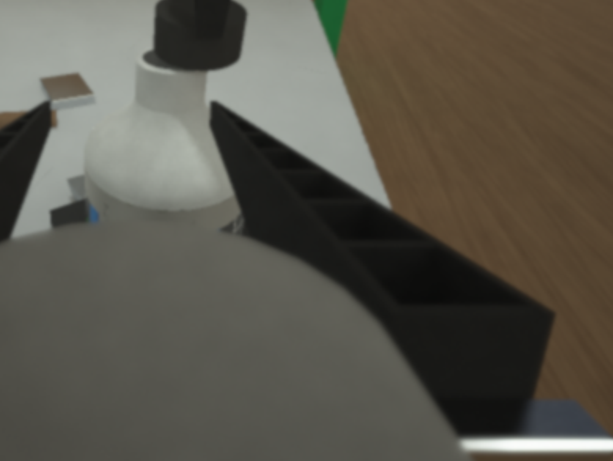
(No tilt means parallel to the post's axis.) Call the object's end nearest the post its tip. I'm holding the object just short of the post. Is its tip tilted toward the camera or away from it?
Away from the camera.

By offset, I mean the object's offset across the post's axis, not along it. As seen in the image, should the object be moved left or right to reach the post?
Left

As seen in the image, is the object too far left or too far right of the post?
Too far right

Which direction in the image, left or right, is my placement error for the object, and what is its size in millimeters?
Right, 10.7 mm
